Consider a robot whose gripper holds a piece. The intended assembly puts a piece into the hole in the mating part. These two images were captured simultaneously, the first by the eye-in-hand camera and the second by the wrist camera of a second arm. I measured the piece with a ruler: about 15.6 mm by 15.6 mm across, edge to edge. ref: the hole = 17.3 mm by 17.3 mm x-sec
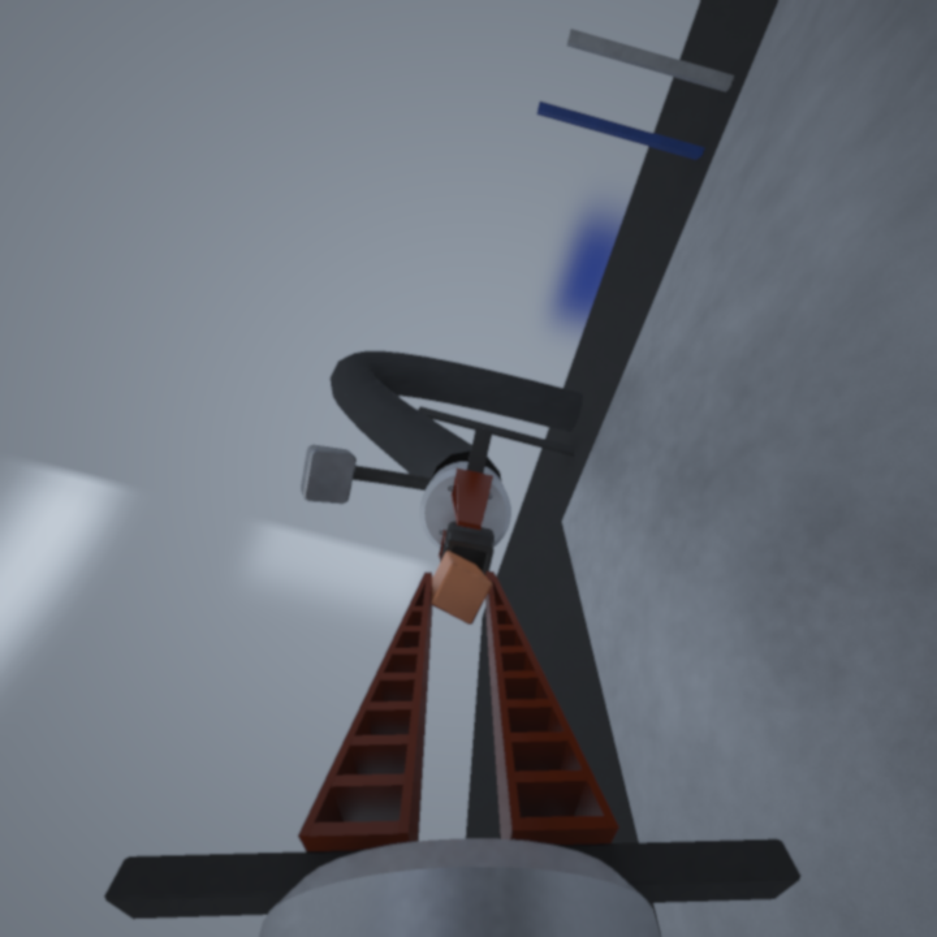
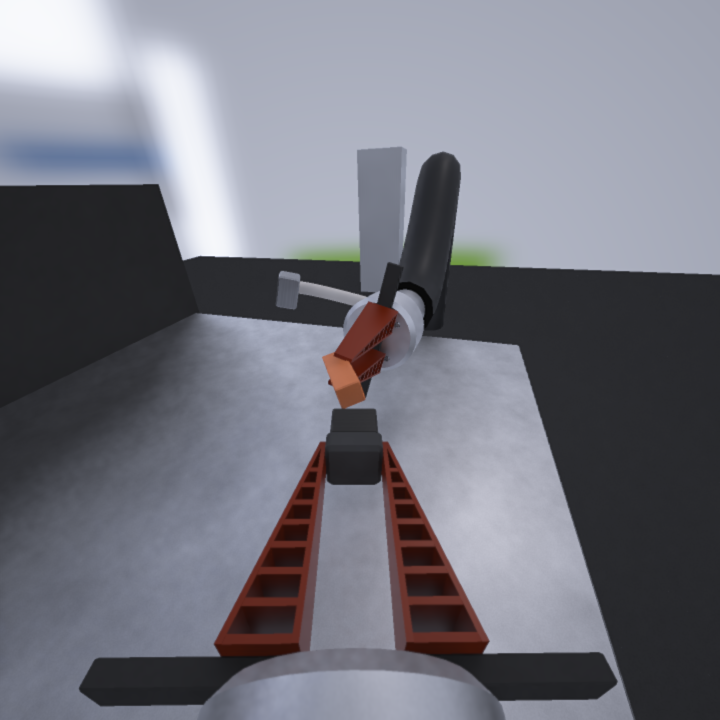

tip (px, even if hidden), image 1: [454, 573]
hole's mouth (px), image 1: [466, 565]
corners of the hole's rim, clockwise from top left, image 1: [453, 545], [487, 552], [480, 585], [446, 578]
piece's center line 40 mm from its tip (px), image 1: [460, 591]
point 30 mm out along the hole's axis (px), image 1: [466, 592]
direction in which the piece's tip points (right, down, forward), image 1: [-0.10, 0.12, 0.99]
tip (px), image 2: [350, 395]
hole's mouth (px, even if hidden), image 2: [354, 424]
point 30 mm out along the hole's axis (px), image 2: [354, 392]
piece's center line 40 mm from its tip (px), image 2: [336, 364]
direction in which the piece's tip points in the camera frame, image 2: [0.27, 0.44, -0.85]
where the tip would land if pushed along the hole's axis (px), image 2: [350, 416]
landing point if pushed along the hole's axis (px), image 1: [455, 559]
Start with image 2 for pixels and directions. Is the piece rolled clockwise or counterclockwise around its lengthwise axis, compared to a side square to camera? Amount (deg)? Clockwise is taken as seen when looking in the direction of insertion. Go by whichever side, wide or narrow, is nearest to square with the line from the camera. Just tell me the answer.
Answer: counterclockwise, 4°
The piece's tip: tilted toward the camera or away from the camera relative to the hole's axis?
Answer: toward
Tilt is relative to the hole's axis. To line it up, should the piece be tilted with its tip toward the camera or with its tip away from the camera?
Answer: Tilt it 3° with its tip away from the camera.
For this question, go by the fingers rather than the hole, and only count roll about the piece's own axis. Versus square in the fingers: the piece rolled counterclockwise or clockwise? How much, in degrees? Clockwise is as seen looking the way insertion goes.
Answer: clockwise, 28°
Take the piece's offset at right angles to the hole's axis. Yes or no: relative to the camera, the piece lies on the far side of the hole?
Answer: No
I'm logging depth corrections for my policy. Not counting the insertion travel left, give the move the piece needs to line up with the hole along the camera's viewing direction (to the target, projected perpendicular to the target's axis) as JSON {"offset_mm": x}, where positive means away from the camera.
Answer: {"offset_mm": 6.1}
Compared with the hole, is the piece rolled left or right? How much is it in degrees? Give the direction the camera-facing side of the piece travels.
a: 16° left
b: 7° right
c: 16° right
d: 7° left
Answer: a
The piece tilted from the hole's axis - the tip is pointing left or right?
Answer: right
